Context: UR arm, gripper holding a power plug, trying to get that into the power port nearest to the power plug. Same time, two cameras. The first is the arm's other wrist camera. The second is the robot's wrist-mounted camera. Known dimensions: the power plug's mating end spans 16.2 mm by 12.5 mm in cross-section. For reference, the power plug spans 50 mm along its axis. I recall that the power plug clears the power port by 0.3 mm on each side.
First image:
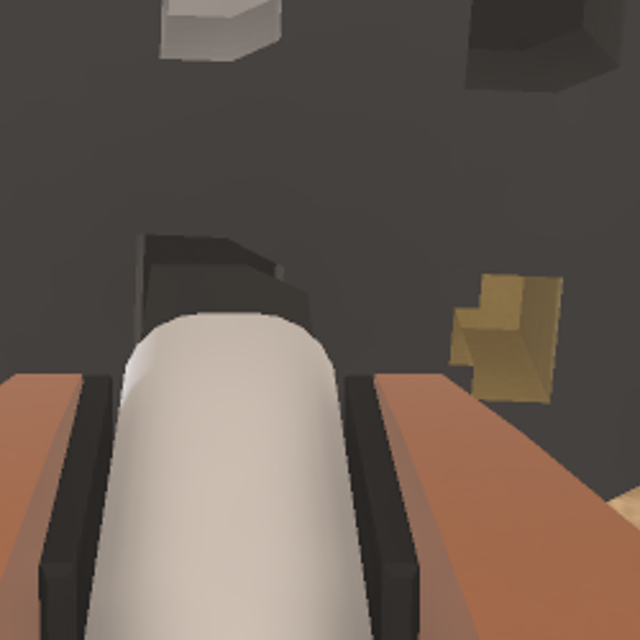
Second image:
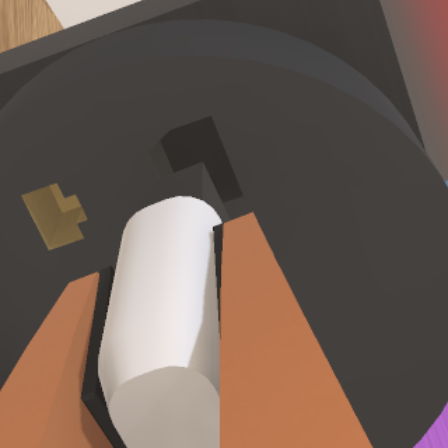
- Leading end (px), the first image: (230, 356)
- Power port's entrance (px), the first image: (207, 325)
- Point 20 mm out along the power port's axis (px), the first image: (203, 438)
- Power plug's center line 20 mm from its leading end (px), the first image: (229, 489)
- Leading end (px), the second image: (187, 215)
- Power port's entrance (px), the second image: (193, 168)
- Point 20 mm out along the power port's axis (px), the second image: (191, 221)
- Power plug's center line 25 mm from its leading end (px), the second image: (183, 299)
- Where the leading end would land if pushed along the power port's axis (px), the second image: (189, 185)
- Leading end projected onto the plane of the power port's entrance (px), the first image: (230, 297)
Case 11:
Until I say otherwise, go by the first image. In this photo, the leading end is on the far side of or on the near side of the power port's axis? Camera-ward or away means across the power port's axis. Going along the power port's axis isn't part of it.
Near side
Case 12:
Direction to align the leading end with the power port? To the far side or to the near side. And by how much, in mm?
3 mm to the far side
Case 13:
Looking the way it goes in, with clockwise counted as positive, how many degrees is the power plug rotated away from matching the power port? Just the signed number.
-3
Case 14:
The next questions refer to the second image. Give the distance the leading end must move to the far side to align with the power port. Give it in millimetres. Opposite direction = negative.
-3
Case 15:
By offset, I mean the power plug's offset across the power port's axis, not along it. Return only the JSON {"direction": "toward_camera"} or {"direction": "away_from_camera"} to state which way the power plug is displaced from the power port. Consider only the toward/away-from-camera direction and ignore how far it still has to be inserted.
{"direction": "away_from_camera"}
